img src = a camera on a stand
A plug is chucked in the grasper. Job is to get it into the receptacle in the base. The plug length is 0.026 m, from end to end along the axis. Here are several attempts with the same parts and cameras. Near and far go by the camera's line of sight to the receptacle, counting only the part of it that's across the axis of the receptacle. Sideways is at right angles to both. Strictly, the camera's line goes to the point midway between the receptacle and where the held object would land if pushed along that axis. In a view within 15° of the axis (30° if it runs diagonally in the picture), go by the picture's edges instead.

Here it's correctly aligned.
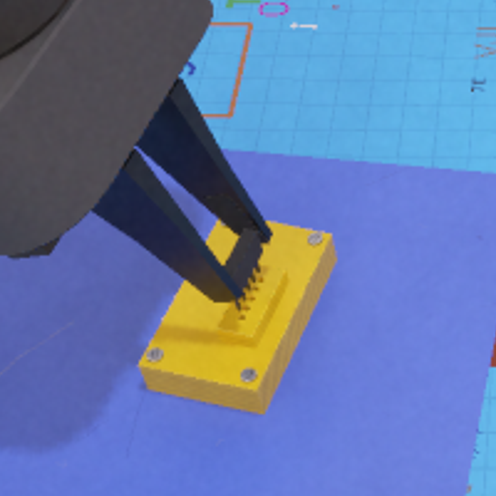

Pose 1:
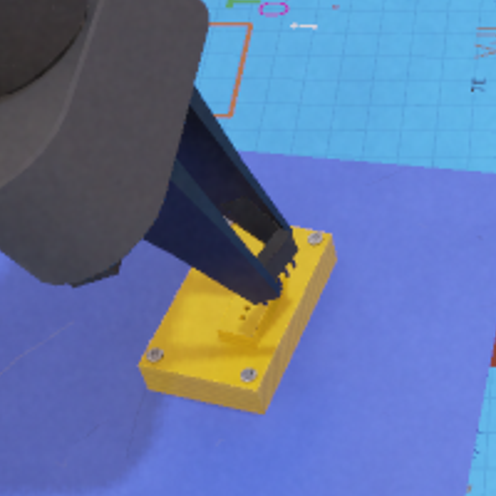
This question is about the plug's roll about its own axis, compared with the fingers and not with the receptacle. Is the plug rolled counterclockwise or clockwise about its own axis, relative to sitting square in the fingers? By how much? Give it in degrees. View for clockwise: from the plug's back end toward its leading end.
Clockwise, 29.4°
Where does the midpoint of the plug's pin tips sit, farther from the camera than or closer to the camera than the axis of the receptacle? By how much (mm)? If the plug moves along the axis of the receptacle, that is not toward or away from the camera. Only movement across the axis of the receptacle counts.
Closer, 9.4 mm
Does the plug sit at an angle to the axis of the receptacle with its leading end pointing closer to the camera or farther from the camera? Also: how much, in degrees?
Farther, 5.9°
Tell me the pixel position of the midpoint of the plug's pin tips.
(280, 285)
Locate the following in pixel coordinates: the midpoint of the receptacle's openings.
(251, 298)
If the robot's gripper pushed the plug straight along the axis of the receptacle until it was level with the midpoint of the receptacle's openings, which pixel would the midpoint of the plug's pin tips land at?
(286, 306)
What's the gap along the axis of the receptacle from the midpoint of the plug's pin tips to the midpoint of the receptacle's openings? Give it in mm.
15.5 mm

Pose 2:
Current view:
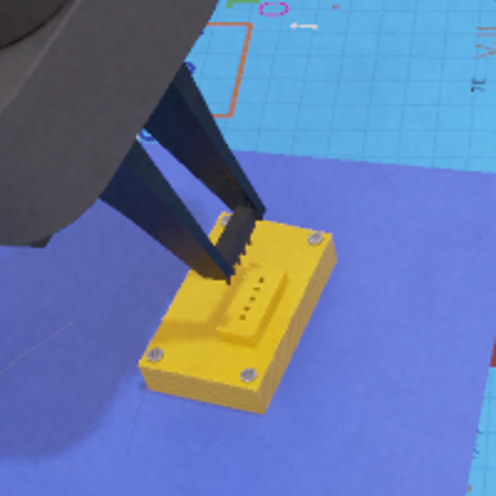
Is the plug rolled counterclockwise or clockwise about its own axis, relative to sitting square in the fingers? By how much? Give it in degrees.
0.0°
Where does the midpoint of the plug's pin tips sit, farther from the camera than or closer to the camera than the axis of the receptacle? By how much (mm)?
Farther, 6.8 mm
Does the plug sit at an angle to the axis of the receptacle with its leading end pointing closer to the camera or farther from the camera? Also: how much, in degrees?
Farther, 7.4°
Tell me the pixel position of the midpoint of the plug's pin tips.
(239, 263)
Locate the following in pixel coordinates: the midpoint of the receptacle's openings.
(251, 298)
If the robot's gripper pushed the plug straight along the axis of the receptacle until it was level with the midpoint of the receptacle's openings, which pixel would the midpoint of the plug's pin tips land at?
(246, 286)
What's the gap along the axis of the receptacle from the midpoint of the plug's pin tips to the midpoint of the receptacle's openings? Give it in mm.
17.0 mm

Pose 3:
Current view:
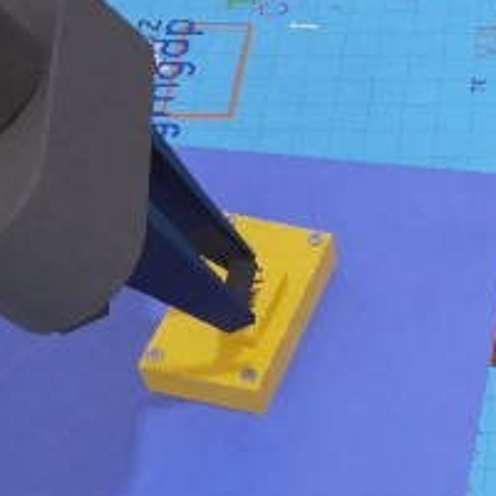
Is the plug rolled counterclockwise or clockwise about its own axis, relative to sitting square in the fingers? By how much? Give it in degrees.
Clockwise, 28.0°
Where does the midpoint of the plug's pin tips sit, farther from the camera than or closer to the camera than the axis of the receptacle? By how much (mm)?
Closer, 5.5 mm
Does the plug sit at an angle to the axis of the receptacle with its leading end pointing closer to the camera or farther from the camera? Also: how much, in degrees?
Farther, 29.0°
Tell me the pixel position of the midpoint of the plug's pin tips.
(254, 293)
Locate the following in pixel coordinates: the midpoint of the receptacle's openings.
(251, 298)
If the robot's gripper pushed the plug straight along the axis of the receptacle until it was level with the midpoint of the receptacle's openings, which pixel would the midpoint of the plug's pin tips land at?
(258, 306)
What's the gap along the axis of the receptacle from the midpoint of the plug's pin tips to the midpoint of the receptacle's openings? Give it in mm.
9.8 mm

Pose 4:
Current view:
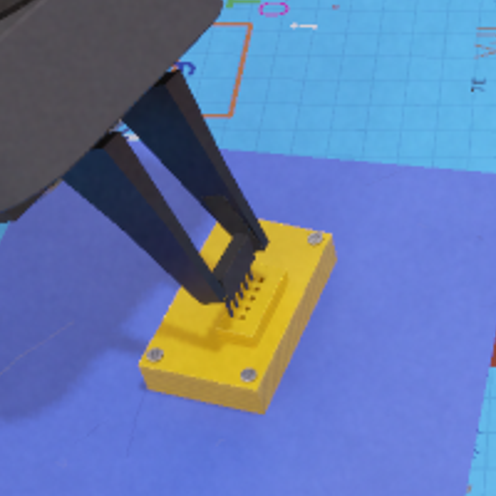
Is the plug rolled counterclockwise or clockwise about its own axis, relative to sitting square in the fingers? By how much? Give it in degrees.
Counterclockwise, 8.5°
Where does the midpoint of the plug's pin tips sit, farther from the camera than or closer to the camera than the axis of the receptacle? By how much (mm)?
Closer, 4.2 mm
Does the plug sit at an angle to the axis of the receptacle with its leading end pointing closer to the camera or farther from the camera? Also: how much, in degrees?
Closer, 6.5°
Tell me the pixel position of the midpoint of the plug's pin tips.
(241, 297)
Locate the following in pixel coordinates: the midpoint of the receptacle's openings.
(251, 298)
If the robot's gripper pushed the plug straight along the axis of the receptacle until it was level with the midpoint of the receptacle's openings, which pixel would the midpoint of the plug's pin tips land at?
(245, 308)
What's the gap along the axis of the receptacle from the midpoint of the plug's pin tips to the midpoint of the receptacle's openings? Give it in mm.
7.9 mm

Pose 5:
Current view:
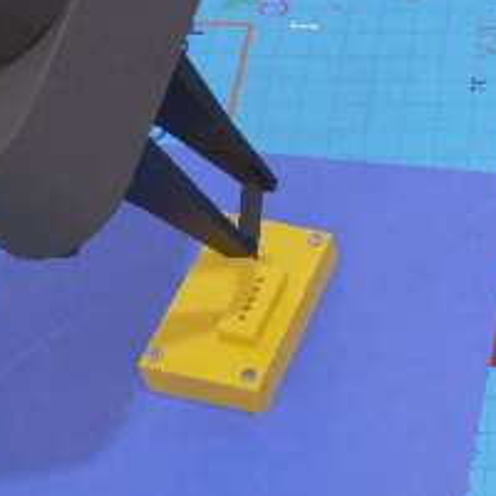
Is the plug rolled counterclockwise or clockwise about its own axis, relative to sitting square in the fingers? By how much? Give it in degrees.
Counterclockwise, 12.2°
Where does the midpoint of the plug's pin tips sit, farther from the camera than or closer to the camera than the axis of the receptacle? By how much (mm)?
Farther, 11.7 mm
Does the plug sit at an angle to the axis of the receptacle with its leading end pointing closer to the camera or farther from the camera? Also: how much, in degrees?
Farther, 10.8°
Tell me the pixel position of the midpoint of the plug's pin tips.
(257, 236)
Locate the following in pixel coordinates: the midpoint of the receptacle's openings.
(251, 298)
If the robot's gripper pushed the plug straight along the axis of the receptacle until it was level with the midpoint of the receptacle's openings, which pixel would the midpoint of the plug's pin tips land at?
(267, 271)
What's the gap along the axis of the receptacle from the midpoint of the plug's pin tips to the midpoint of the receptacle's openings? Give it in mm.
24.8 mm

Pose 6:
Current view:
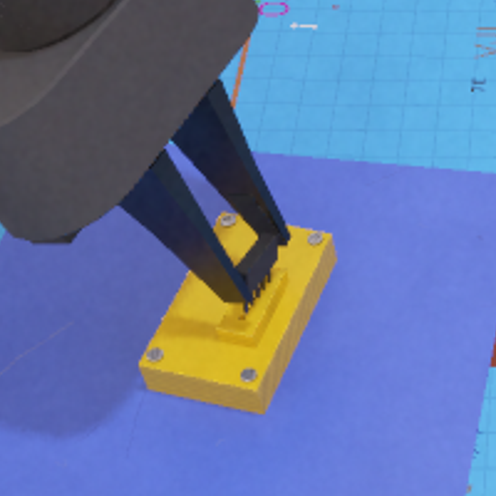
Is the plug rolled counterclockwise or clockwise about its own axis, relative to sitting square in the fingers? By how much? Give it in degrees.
Counterclockwise, 2.1°
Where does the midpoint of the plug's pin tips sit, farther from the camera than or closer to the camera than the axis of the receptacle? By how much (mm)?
Closer, 1.9 mm
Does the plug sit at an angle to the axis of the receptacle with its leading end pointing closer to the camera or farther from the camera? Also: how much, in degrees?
Closer, 7.5°
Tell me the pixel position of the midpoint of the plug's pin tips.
(257, 296)
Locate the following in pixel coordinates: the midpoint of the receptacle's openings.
(251, 298)
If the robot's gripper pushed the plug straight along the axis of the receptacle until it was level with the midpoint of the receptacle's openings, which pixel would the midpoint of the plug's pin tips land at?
(258, 299)
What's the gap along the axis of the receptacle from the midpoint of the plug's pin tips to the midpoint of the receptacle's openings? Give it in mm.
2.3 mm

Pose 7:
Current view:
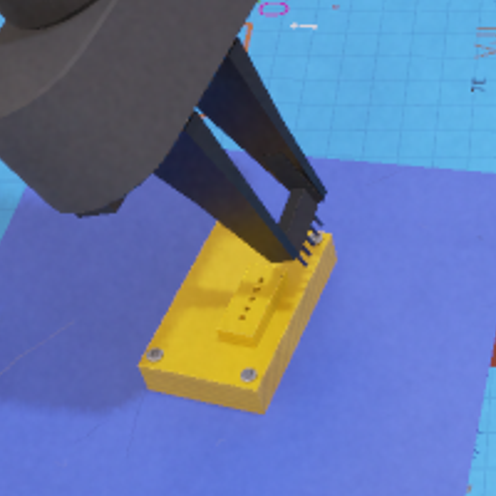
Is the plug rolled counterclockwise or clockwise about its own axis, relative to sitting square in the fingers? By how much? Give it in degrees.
Clockwise, 0.9°
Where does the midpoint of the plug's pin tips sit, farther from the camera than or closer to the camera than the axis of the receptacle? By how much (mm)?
Farther, 11.1 mm
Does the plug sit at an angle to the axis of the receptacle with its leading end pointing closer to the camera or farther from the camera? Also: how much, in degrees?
Farther, 1.3°
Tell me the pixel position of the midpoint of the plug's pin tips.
(313, 245)
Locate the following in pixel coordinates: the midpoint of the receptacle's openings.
(251, 298)
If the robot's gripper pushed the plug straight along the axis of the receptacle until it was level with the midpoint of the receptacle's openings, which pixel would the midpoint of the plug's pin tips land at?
(317, 260)
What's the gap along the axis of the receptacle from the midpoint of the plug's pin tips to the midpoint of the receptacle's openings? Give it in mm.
10.9 mm
